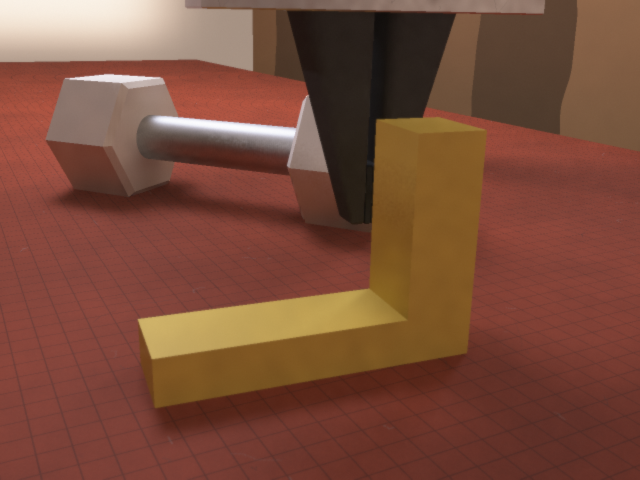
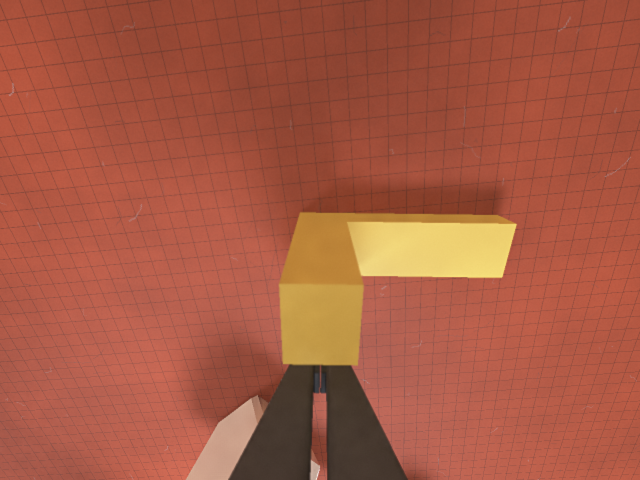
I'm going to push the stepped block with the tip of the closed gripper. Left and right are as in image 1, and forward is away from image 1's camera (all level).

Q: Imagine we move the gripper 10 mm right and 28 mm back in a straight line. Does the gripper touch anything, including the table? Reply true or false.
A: true
